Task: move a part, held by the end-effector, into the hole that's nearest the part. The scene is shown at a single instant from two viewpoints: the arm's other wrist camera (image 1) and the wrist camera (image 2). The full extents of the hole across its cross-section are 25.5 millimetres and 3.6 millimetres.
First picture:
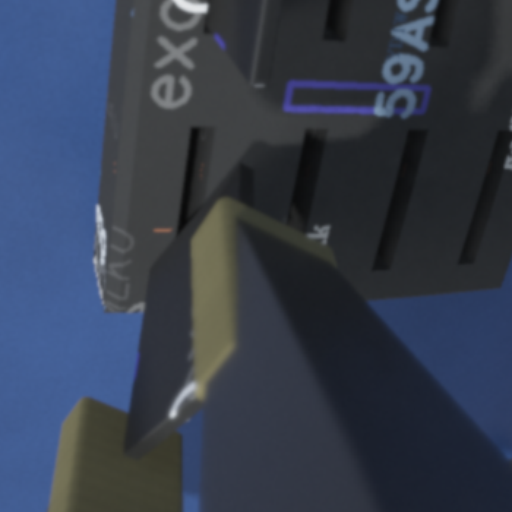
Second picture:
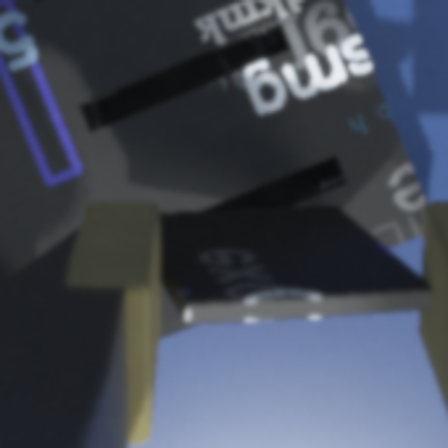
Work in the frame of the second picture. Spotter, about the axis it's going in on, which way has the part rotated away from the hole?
Clockwise
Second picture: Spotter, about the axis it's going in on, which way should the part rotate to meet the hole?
Counterclockwise
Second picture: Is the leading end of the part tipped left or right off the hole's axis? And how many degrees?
left, 17 degrees
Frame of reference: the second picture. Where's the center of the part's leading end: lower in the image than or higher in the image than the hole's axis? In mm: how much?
lower, 0.3 mm
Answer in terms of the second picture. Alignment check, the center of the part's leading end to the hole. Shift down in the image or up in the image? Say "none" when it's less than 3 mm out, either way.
none
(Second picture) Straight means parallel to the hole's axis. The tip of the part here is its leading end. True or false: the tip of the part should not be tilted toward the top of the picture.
True
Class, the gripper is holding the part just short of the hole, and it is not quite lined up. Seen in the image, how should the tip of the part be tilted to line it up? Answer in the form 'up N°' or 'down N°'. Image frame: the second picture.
down 8°
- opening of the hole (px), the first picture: [191, 207]
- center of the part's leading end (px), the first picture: [198, 221]
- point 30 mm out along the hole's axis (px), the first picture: [248, 343]
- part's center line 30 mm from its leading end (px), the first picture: [181, 403]
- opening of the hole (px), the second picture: [240, 210]
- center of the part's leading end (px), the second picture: [233, 217]
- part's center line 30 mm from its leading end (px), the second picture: [309, 301]
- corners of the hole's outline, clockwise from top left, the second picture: [133, 237], [336, 154], [348, 183], [145, 265]
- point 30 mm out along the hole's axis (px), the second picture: [222, 245]
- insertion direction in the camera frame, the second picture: [0.14, -0.08, 0.99]
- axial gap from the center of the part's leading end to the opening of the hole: 4.6 mm
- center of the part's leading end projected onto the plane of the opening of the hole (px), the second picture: [236, 213]
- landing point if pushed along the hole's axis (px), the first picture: [191, 204]
